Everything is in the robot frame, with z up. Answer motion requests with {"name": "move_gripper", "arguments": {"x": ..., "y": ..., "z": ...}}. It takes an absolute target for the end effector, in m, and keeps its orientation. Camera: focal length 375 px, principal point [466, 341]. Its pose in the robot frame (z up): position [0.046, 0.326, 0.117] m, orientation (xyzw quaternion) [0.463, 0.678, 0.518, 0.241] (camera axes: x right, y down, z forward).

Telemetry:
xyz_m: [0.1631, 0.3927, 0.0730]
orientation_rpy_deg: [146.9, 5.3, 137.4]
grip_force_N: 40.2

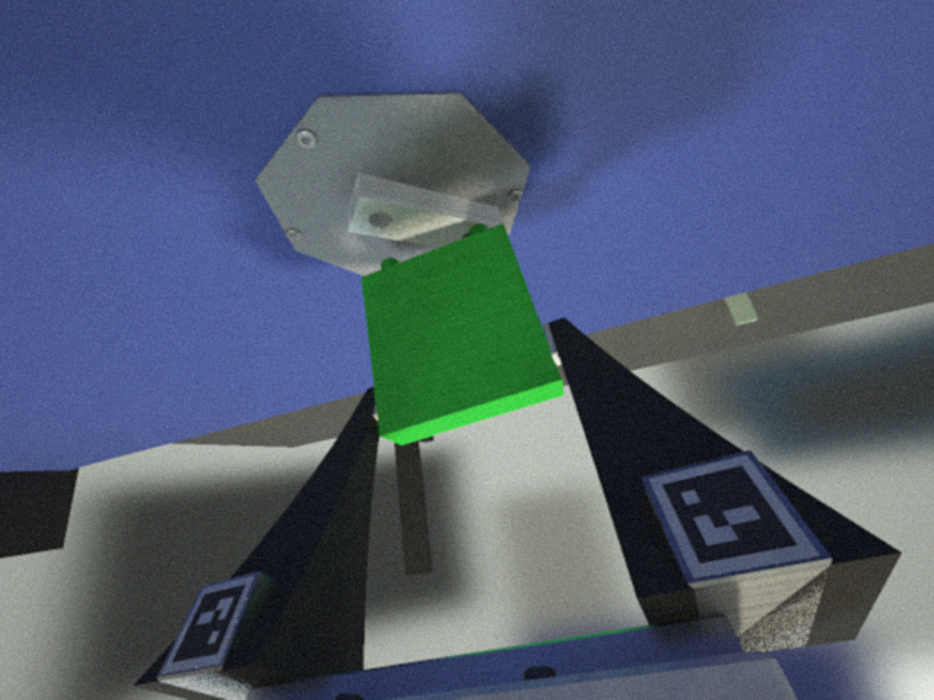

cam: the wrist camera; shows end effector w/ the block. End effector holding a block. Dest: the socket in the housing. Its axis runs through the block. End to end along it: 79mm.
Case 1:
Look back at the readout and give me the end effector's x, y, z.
[0.1631, 0.3927, 0.0730]
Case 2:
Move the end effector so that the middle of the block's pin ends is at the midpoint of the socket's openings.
{"name": "move_gripper", "arguments": {"x": 0.1568, "y": 0.3885, "z": 0.0695}}
